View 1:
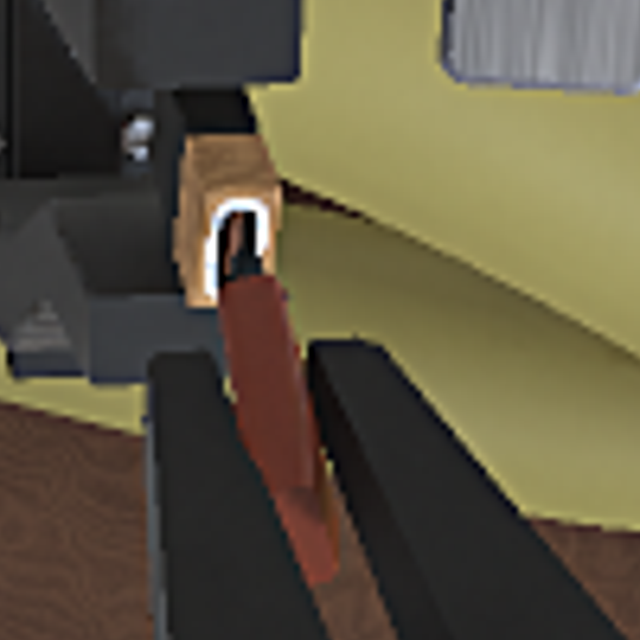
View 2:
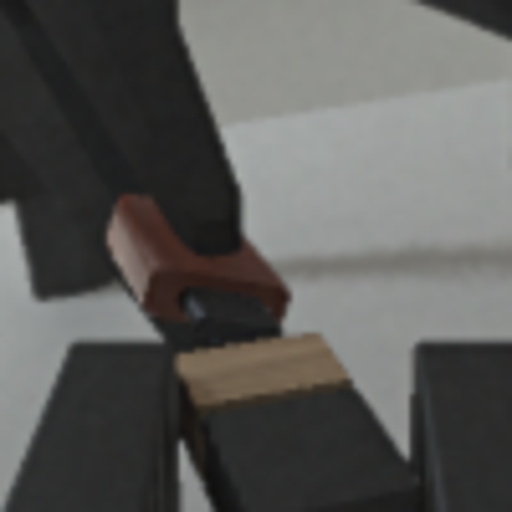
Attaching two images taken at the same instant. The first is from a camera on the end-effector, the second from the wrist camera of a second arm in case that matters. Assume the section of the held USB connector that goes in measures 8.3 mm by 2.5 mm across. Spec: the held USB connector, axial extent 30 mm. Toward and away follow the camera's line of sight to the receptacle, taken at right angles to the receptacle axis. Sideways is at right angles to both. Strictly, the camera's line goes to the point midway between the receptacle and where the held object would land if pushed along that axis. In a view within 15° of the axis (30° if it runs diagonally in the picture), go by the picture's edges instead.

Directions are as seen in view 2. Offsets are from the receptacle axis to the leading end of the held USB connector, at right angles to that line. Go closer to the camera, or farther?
Closer.
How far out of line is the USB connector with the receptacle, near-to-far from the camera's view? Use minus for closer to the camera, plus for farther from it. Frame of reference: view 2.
+0.8 mm
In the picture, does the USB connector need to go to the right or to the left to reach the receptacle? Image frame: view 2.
It needs to go to the left.
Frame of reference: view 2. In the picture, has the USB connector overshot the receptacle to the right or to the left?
It has overshot to the right.
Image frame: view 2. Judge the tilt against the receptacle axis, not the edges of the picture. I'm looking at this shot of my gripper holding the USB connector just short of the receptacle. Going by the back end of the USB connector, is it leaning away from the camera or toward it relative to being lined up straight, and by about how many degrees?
Away from the camera, 4°
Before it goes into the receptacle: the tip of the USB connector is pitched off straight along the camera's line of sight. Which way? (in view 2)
Toward the lens
